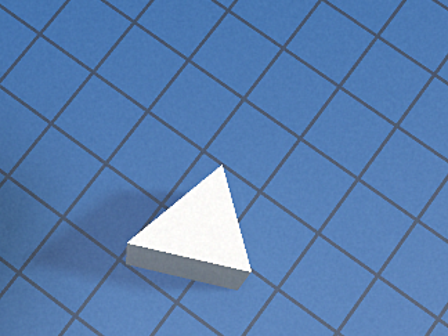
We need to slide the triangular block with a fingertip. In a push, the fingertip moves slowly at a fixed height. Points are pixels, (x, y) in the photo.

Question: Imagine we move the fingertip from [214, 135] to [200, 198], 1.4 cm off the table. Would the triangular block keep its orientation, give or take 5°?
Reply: No
